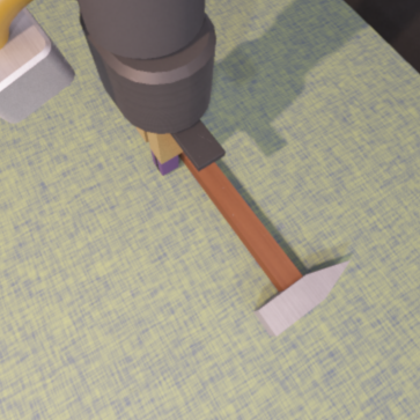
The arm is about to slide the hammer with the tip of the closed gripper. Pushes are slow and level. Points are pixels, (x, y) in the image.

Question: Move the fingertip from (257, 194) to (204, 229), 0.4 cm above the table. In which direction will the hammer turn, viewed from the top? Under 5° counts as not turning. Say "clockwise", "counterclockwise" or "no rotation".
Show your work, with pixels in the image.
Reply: In the image, it goes mostly left.
The center of mass is at (287, 284).
The push's line passes above the center of mass.
Pushing left, above the center of mass, turns it counterclockwise.
Answer: counterclockwise
